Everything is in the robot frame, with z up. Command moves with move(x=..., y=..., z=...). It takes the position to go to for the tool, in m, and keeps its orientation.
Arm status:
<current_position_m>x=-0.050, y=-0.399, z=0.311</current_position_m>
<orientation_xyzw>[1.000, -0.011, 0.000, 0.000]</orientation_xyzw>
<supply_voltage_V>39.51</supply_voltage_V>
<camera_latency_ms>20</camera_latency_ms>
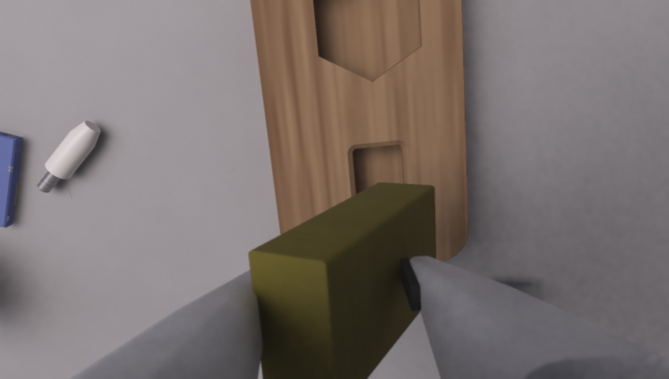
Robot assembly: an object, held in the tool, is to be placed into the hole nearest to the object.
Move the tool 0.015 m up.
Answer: move(x=-0.050, y=-0.399, z=0.326)
